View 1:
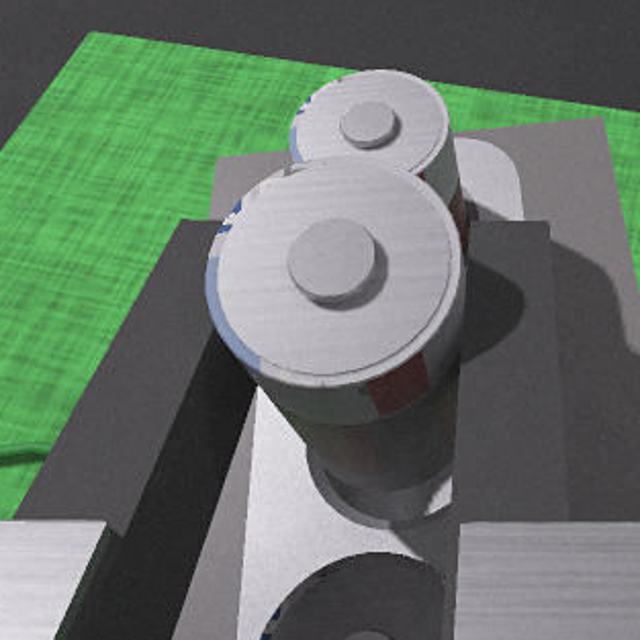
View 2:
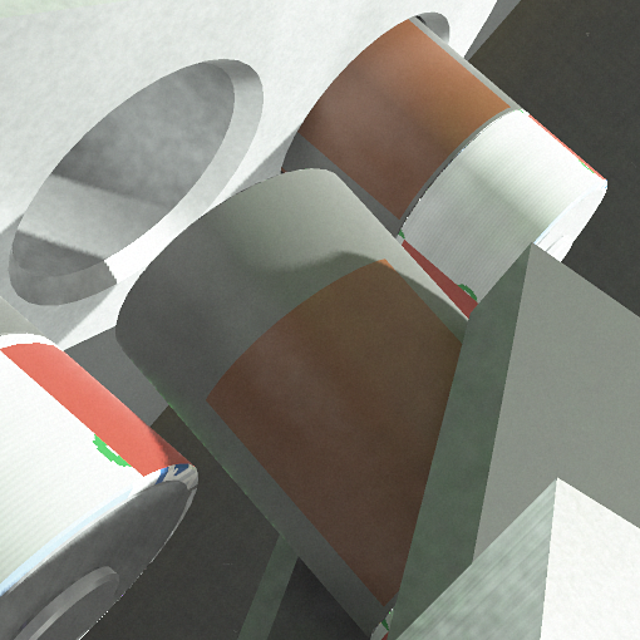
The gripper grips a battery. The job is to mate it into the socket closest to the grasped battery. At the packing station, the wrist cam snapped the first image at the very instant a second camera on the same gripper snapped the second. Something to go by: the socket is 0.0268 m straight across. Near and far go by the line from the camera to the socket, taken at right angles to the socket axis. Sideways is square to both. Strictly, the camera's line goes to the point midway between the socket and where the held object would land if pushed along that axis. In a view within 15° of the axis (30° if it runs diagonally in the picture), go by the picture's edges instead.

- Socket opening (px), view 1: x=401, y=431
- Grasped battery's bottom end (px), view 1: x=389, y=402
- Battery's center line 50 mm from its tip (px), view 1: x=334, y=261
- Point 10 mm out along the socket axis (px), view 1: x=391, y=406
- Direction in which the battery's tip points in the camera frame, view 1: [0.00, 0.49, 0.87]
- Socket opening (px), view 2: x=146, y=185
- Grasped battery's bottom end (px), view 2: x=234, y=262
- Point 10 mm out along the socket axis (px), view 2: x=223, y=252
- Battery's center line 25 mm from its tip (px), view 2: x=402, y=452
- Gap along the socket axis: 11.5 mm
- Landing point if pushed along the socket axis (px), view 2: x=146, y=185
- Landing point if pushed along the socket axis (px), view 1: x=401, y=431
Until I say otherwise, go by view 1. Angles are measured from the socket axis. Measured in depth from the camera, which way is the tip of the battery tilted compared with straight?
Away from the camera
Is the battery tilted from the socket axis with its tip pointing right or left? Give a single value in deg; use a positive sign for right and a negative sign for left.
-0.1
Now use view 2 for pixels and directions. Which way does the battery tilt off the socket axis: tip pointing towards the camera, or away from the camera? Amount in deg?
Away, 4.1°
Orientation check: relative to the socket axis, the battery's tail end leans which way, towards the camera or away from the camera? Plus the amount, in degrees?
Towards, 4.1°
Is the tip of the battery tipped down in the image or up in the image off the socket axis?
Up
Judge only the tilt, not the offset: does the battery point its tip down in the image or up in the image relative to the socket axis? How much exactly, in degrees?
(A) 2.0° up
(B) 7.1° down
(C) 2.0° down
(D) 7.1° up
D
